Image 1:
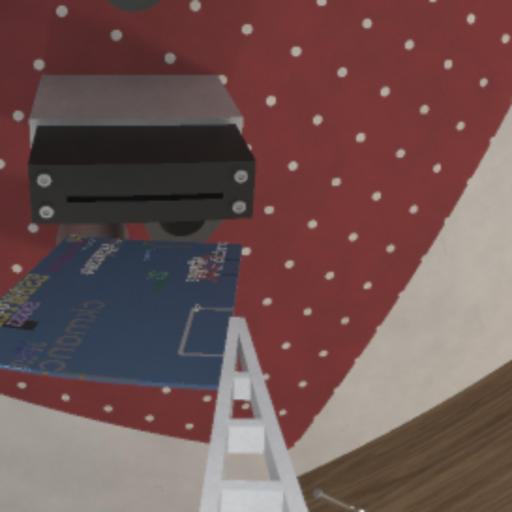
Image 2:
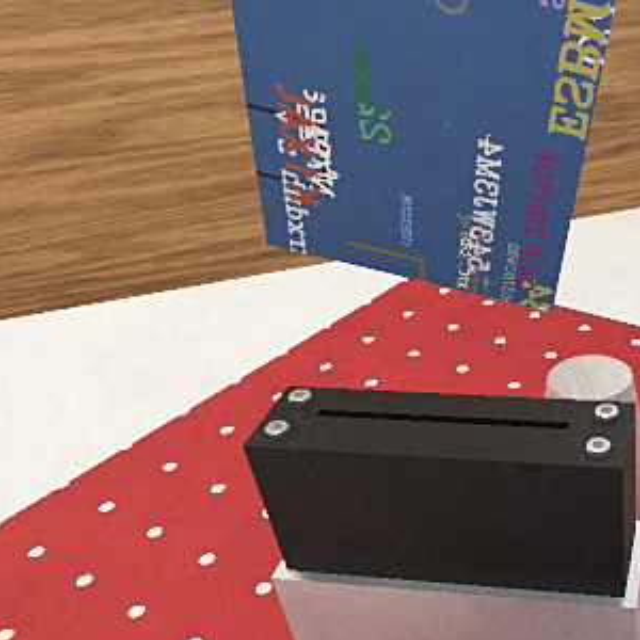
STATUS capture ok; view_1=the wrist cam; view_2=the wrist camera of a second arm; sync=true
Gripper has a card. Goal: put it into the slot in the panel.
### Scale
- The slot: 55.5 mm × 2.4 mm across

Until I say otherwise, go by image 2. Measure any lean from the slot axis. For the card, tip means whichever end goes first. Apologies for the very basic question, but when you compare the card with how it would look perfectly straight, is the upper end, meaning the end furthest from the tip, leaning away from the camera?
No
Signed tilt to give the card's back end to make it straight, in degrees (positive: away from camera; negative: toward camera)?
+18.8°
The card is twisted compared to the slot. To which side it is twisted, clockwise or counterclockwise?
Counterclockwise
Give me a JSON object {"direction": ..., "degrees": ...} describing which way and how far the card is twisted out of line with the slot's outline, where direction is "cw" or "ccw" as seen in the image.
{"direction": "ccw", "degrees": 1.5}
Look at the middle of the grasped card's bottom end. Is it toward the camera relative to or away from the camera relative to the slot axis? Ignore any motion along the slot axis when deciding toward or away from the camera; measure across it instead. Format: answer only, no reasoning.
toward
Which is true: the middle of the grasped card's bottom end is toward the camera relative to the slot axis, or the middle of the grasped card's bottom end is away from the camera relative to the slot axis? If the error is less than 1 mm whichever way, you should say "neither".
toward
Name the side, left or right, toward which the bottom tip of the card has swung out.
left
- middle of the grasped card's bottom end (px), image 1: (153, 241)
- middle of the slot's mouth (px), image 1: (145, 198)
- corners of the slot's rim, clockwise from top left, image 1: (66, 196), (222, 192), (222, 198), (66, 202)
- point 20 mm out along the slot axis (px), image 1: (150, 226)
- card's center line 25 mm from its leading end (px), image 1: (137, 268)
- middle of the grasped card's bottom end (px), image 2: (411, 277)
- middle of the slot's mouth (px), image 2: (440, 419)
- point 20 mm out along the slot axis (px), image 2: (426, 335)
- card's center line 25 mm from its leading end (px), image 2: (414, 161)
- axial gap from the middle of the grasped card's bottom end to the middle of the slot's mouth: 33.4 mm
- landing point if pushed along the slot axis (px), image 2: (438, 425)
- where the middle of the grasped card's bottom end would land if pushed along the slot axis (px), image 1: (145, 192)
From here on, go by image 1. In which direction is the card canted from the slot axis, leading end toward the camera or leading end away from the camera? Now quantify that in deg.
away, 16.3 degrees
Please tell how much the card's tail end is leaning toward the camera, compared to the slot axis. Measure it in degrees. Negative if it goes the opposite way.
16.3
